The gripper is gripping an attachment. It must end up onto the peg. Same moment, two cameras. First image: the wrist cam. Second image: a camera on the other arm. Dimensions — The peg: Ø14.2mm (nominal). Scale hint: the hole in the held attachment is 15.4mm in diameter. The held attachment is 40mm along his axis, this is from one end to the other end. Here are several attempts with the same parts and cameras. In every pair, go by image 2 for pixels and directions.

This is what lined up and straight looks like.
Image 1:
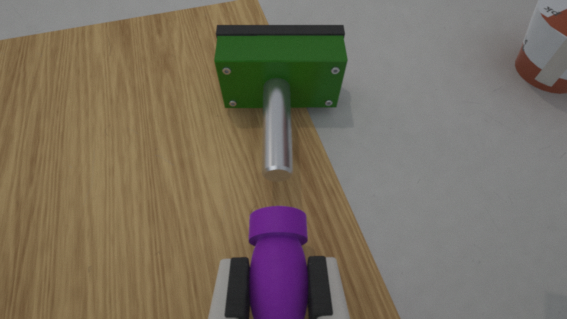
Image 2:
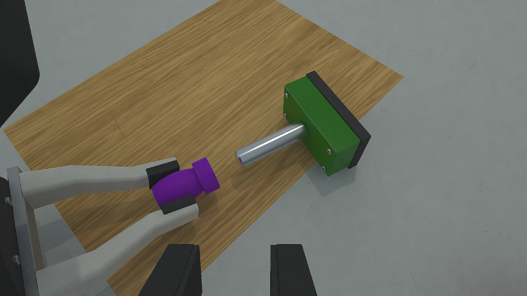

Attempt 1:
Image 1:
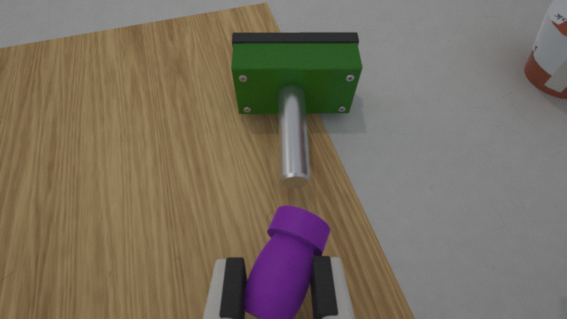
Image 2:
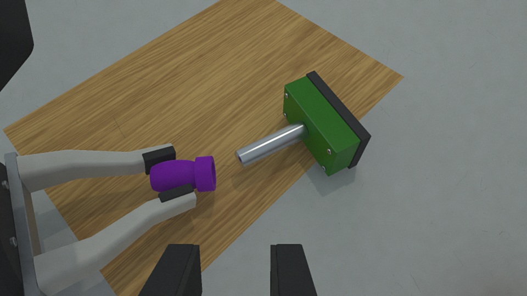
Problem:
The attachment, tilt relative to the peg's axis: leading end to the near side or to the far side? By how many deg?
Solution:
Near side, 12 degrees
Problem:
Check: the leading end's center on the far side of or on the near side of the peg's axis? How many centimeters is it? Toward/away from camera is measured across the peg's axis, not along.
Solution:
Near side, 0.43 cm
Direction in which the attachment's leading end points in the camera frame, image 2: [1.00, -0.09, 0.02]

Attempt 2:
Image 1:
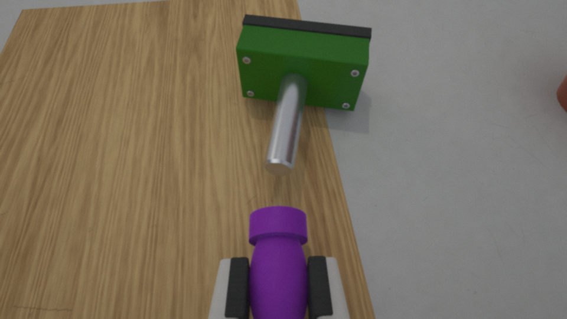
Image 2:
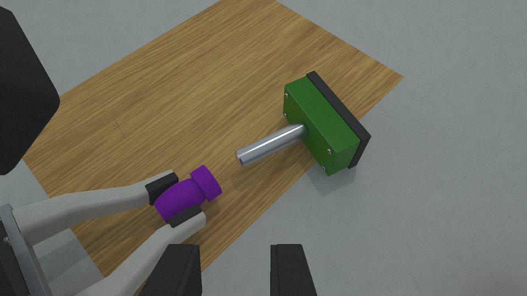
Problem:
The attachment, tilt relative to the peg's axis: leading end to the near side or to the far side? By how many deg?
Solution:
Far side, 5 degrees
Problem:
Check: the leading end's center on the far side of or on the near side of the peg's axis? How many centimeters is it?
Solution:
Near side, 0.04 cm
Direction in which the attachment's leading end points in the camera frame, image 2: [0.78, -0.54, 0.31]

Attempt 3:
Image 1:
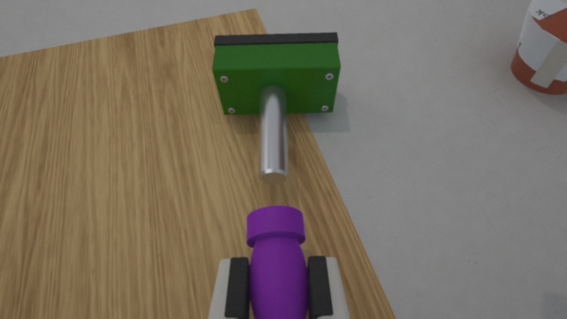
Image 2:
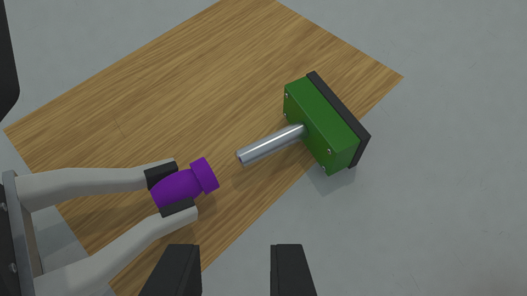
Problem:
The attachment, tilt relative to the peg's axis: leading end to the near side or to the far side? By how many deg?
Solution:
Far side, 2 degrees
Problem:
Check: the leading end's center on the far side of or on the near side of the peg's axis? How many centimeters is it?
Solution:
Near side, 0.31 cm
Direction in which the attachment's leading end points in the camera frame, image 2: [0.85, -0.46, 0.26]
